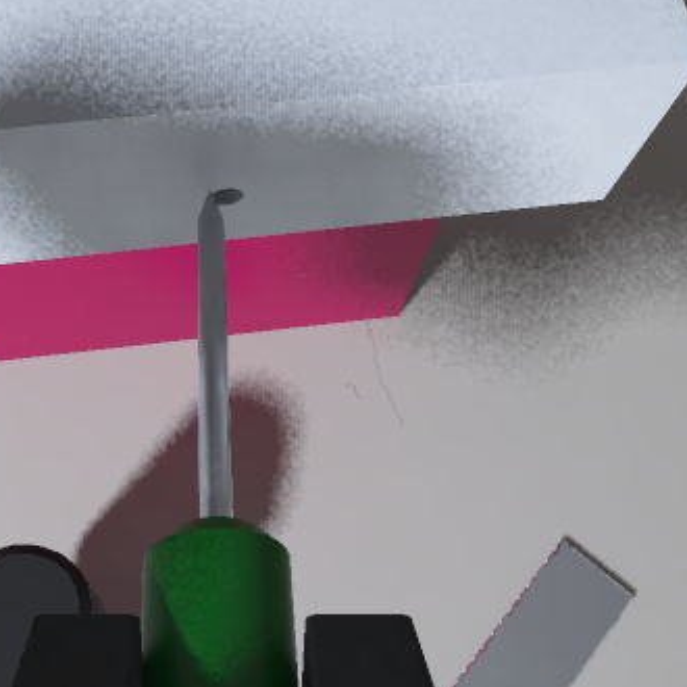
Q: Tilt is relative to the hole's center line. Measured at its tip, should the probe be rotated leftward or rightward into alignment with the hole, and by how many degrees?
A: Leftward, 5°
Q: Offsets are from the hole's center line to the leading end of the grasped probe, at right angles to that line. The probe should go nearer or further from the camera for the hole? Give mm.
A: Further, 1.8 mm.
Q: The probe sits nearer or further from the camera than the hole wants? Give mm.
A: Nearer, 1.8 mm.
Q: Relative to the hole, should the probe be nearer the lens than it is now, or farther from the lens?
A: Farther
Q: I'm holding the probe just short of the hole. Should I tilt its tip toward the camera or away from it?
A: Toward the camera.
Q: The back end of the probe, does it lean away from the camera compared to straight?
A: No
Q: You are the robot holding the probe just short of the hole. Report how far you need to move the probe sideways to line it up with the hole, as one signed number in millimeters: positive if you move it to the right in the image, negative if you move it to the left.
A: +1.6 mm
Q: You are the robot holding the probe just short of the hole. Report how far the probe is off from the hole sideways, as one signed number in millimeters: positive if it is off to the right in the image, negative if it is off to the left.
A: -1.6 mm
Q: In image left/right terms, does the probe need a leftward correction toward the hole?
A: No
